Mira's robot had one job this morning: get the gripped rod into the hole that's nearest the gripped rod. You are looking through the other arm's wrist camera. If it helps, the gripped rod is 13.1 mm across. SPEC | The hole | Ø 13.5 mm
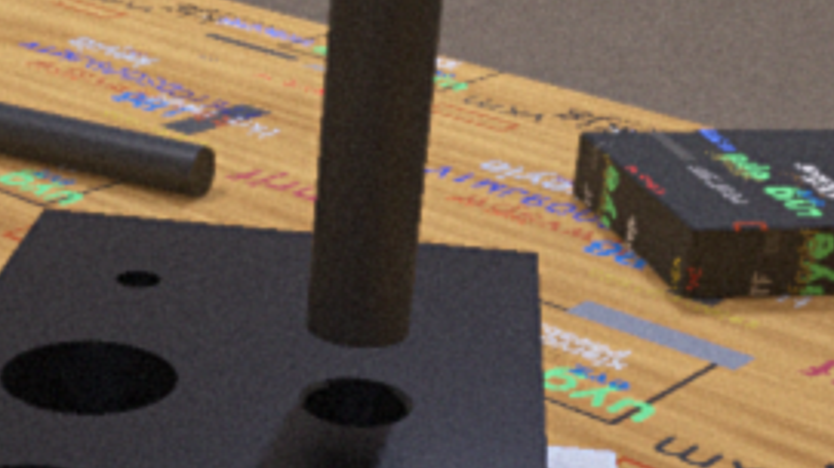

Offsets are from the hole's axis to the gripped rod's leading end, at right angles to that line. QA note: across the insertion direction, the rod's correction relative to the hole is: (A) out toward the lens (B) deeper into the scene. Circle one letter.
A
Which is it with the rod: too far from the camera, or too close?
Too far from the camera, 2 mm.
